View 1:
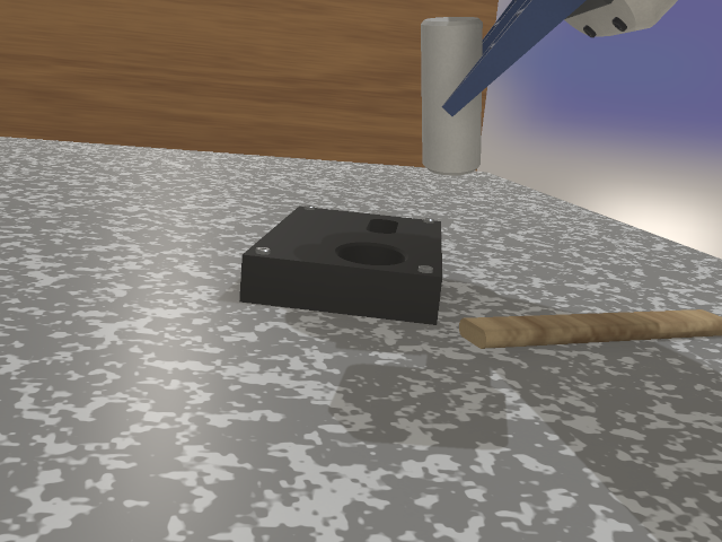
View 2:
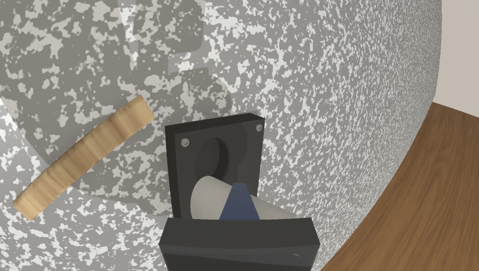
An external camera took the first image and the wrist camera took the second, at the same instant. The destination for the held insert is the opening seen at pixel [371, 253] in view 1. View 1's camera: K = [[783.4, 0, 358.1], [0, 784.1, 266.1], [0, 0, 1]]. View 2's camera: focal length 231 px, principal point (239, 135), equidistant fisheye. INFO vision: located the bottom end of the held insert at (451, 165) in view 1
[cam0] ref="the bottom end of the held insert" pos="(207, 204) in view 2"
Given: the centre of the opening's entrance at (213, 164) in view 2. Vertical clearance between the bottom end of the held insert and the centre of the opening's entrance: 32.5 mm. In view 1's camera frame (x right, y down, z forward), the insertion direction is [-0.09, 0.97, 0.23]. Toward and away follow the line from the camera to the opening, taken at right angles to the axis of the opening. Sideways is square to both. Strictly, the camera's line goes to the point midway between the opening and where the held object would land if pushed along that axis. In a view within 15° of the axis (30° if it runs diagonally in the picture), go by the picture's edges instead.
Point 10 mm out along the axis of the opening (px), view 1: (374, 224)
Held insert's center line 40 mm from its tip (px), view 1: (451, 41)
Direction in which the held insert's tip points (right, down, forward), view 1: [0.04, 0.94, 0.34]
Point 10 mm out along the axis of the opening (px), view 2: (222, 171)
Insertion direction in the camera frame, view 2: [-0.60, -0.31, 0.74]
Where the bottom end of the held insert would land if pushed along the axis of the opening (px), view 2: (178, 174)
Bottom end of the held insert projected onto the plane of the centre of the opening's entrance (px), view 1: (439, 260)
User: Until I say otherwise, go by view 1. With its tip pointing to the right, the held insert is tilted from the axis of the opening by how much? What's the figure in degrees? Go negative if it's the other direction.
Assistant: +7
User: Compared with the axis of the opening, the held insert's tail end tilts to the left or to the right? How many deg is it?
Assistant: Left, 7°
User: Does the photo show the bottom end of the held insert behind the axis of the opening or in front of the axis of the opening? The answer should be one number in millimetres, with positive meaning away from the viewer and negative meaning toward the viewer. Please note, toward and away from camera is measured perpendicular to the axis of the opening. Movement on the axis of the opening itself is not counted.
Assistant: 0
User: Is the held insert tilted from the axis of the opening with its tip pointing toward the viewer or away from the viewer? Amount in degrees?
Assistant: Away, 7°
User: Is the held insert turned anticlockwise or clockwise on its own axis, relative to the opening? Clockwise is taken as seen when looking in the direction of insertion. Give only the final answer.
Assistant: Anticlockwise
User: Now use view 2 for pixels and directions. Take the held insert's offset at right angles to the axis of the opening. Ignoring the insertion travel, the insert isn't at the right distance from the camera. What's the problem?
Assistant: It's too close to the camera.
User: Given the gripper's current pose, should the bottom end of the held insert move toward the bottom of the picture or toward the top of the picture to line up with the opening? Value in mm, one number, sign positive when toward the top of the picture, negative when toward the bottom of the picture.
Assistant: +18
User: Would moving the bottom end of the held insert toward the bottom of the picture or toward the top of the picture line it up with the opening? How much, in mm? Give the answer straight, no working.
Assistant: Up, 18 mm
